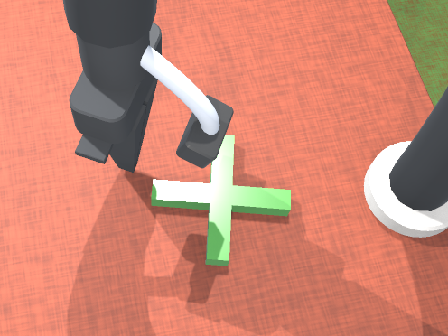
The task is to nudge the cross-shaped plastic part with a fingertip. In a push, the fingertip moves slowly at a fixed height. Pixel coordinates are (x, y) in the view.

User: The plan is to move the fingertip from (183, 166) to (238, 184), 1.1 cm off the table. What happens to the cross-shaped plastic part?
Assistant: It slides, and turns clockwise by about 30° (seen from above).
